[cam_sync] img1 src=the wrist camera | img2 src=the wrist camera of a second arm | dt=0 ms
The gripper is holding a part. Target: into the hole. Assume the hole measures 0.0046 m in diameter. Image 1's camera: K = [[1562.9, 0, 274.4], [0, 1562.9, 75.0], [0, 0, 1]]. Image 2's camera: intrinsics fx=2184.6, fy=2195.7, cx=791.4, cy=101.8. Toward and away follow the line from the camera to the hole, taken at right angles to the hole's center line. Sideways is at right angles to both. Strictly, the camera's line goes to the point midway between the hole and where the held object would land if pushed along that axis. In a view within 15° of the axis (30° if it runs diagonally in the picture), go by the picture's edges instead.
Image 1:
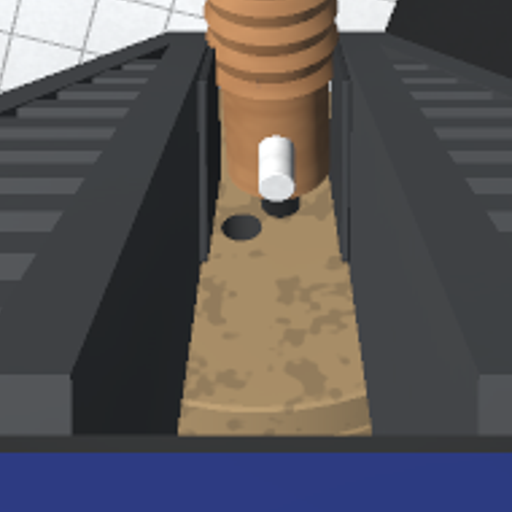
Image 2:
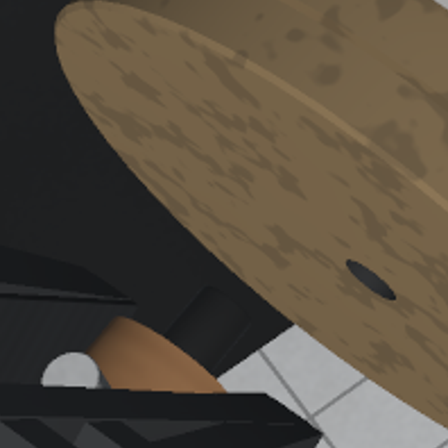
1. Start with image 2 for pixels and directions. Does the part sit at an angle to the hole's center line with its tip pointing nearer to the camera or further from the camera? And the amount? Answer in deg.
further, 2°
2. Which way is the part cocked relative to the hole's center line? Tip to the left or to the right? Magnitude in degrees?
0°
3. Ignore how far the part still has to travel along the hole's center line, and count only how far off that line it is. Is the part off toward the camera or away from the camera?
toward the camera
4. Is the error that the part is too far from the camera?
No
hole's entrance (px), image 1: (241, 227)
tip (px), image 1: (281, 204)
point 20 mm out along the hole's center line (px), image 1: (235, 84)
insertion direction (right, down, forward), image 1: [0.02, 0.81, 0.59]
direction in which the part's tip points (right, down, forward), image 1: [0.04, 0.79, 0.61]
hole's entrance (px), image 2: (370, 280)
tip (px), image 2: (227, 304)
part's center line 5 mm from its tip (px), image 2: (181, 360)
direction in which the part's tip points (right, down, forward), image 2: [0.53, -0.72, 0.45]
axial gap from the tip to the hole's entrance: 8.6 mm
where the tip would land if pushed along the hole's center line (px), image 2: (306, 211)
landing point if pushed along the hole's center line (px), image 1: (282, 264)
